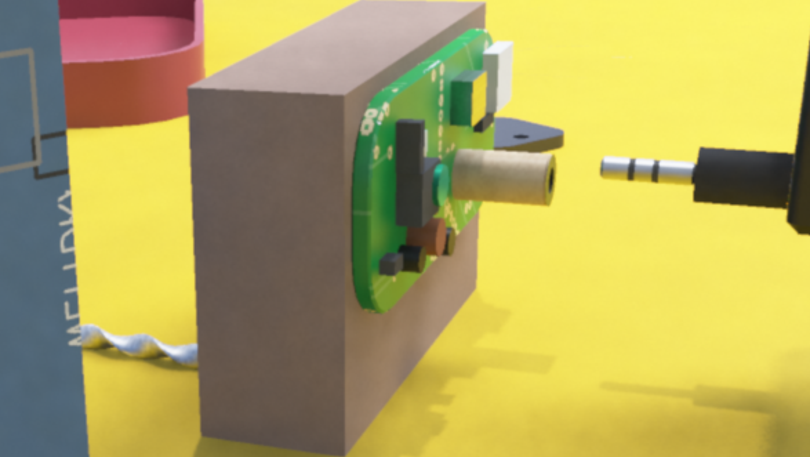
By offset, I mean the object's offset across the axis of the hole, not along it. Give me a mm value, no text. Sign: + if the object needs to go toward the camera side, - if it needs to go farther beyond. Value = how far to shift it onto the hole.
-5.9
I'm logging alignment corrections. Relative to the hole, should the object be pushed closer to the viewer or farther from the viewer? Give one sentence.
It should be pushed farther from the viewer.
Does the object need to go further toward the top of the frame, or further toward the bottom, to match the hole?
Further toward the bottom
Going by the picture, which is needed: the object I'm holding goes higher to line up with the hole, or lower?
lower
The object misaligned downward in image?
No
